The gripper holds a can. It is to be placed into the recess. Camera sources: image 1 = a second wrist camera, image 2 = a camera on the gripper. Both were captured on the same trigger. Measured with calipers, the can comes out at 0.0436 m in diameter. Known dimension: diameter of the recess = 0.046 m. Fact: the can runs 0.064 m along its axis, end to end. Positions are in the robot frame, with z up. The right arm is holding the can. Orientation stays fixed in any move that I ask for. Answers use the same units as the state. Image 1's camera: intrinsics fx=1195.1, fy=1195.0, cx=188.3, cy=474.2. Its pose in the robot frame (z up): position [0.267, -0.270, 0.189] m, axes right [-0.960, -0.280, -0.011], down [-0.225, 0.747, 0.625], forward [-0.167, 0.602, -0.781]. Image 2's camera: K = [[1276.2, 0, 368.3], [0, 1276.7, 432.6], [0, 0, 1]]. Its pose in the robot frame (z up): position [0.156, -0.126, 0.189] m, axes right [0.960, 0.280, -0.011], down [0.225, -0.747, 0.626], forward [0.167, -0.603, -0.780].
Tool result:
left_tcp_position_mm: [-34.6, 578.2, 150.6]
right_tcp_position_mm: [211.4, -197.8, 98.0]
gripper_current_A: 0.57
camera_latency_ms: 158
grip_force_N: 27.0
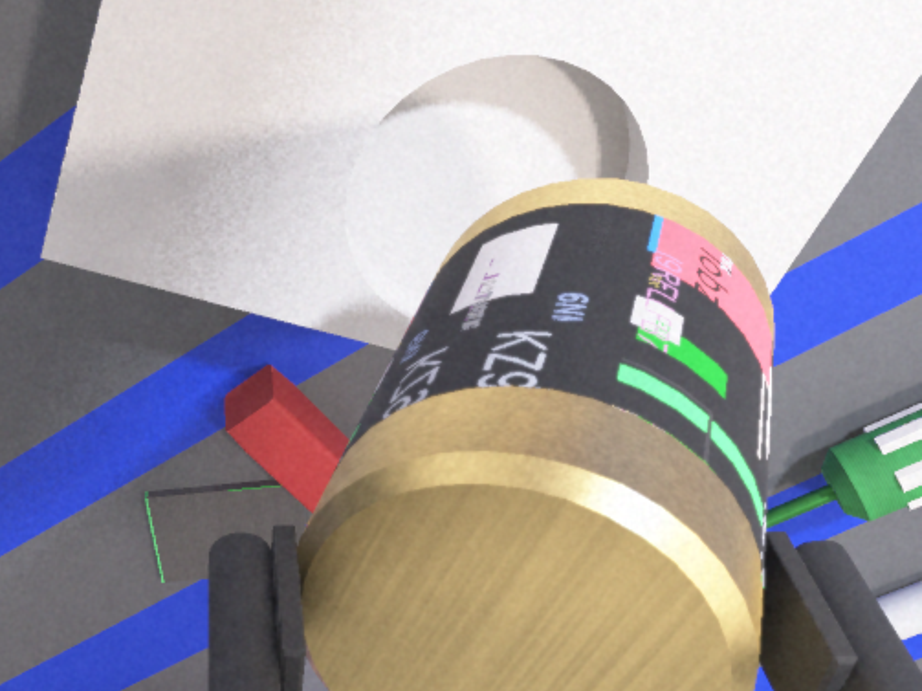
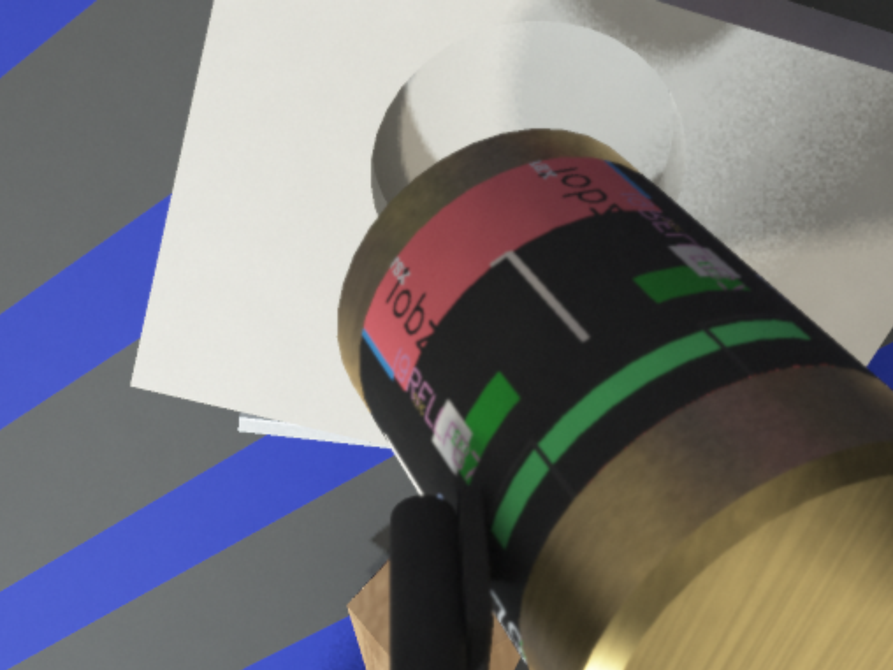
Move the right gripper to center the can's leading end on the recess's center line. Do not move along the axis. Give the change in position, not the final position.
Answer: [7.3, 0.2, 0.0]
